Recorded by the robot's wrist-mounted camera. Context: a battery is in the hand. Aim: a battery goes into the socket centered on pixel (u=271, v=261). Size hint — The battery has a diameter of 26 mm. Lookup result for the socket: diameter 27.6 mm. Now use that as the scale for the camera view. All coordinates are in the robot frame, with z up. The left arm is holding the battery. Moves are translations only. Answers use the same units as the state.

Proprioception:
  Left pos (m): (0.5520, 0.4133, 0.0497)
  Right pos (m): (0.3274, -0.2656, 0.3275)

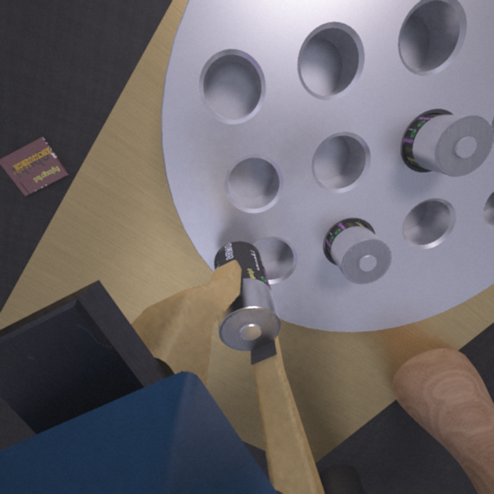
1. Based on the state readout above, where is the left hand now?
(0.5520, 0.4133, 0.0497)
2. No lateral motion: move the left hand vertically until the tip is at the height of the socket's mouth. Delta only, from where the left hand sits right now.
(0.0000, 0.0000, -0.0110)
